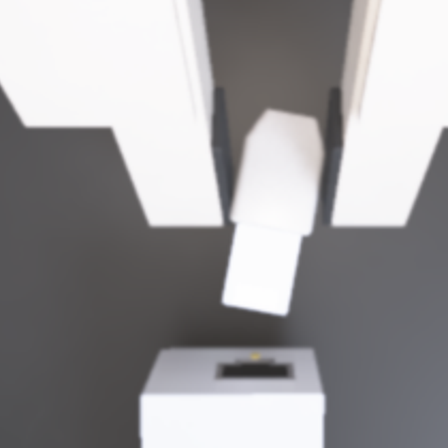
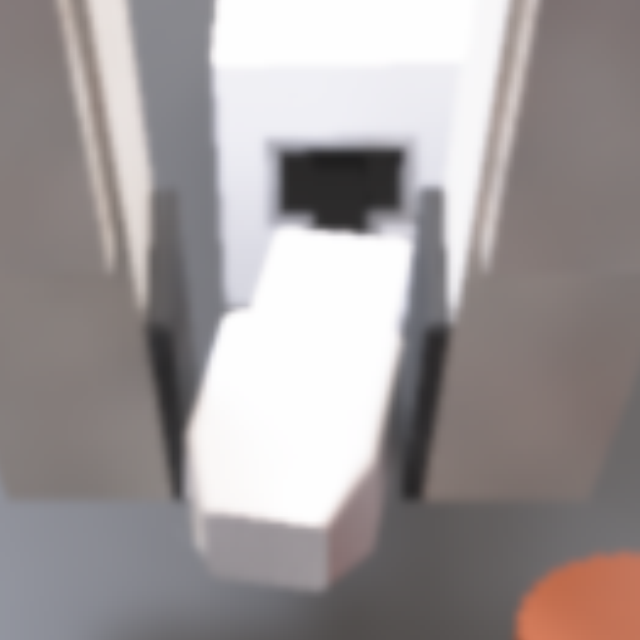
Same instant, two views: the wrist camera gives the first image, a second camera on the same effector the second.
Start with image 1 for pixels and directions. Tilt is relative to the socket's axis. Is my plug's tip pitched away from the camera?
No.
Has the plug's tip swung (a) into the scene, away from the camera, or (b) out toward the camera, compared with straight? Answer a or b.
b
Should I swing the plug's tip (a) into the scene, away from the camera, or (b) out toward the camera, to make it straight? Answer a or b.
a
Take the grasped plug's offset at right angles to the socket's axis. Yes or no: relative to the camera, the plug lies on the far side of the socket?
Yes
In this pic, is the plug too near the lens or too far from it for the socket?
Too far
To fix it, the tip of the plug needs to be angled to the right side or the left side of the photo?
It needs to be angled to the right side.
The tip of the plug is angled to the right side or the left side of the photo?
It is angled to the left side.
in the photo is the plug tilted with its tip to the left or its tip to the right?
left
